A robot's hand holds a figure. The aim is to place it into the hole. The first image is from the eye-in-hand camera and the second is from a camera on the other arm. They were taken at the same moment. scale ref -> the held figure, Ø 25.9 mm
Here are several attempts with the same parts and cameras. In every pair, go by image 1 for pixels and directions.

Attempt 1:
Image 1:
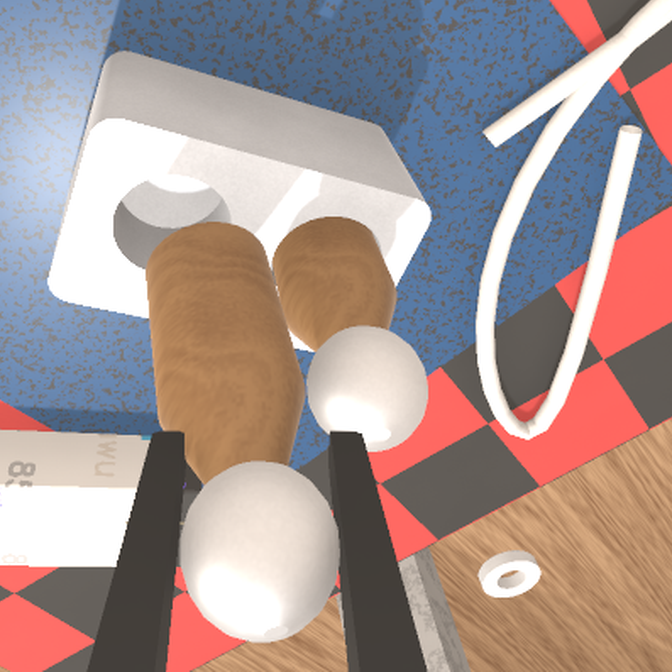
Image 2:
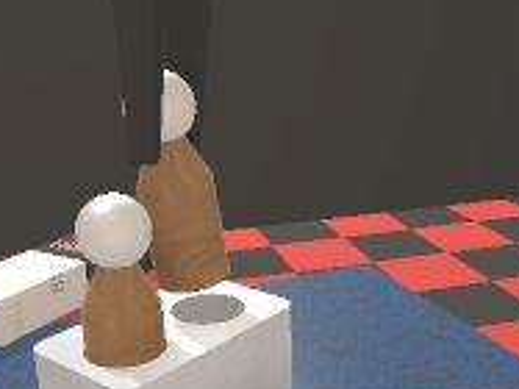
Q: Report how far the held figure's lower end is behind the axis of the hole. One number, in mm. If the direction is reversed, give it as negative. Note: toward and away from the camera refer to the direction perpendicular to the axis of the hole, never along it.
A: 1.2
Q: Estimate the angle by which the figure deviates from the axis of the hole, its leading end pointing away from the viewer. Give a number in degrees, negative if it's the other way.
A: -5.9
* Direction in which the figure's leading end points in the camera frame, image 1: [-0.18, -0.56, 0.81]
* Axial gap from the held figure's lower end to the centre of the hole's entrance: 14.7 mm

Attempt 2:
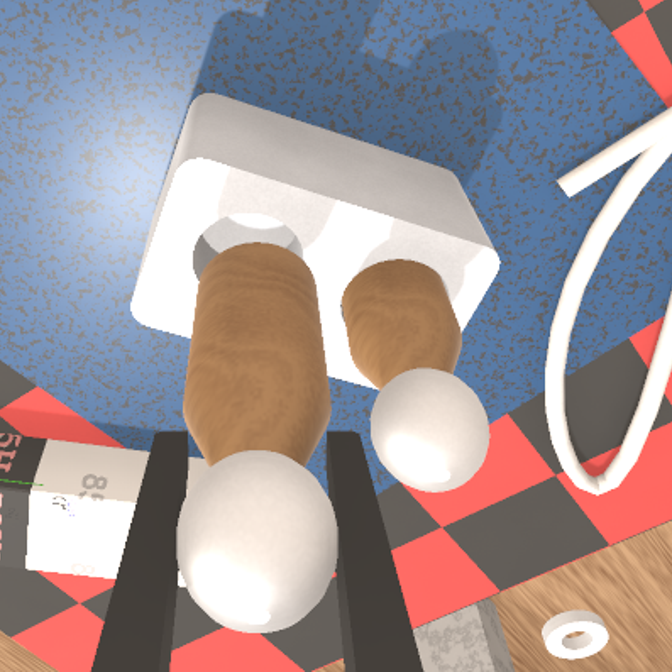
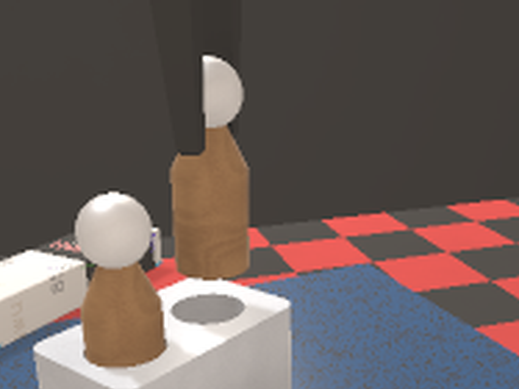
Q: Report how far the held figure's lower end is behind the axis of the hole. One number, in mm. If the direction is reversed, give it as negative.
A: -3.9
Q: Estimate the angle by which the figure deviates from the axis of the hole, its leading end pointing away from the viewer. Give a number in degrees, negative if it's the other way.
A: 1.2
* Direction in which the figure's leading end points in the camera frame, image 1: [0.00, -0.42, 0.91]
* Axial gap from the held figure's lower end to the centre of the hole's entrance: 17.5 mm

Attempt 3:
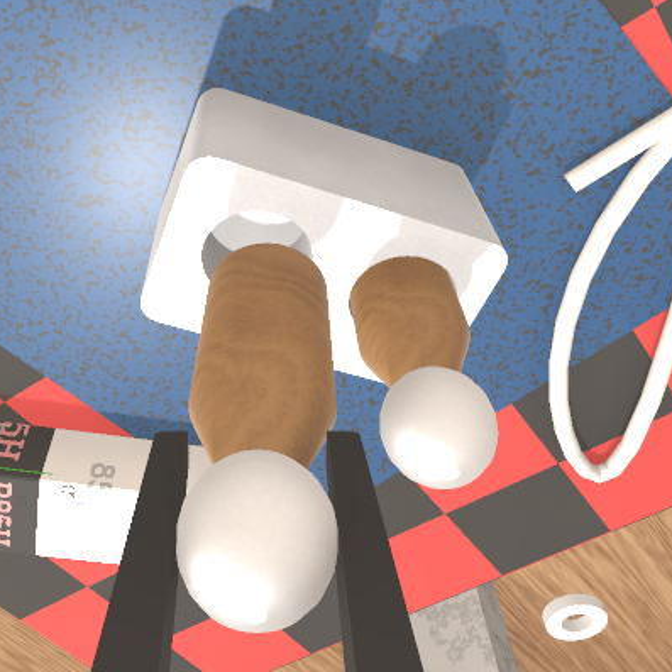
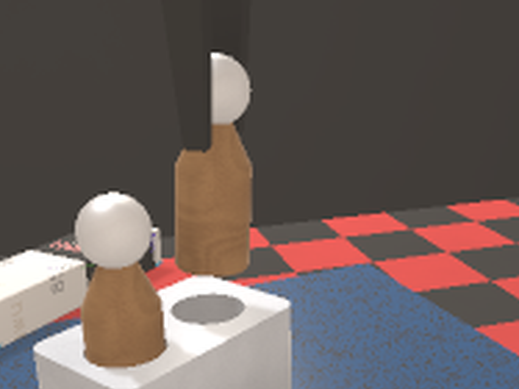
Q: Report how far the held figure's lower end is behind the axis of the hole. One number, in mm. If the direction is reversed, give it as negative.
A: -3.7
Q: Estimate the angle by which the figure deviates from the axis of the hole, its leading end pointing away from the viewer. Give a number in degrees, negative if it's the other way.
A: 3.1
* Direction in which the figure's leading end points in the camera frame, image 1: [0.04, -0.42, 0.91]
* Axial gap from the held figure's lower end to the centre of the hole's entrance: 18.4 mm

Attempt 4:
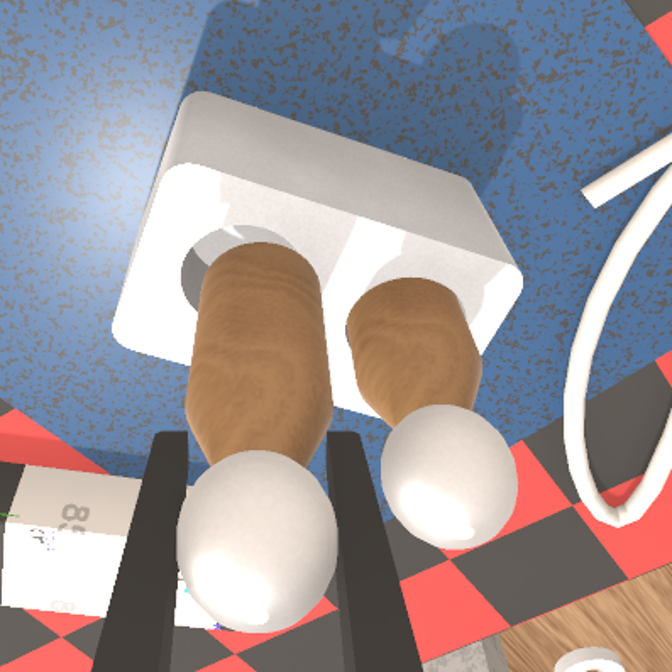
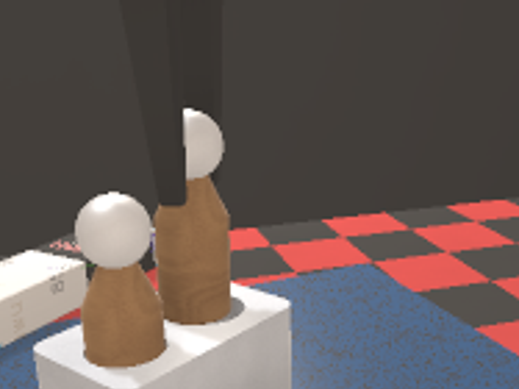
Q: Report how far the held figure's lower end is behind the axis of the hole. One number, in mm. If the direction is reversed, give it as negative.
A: 3.1
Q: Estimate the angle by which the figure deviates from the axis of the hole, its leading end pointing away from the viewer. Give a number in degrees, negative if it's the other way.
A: 0.9
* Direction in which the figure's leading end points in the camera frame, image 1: [0.01, -0.42, 0.91]
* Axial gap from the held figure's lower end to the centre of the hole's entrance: 0.4 mm
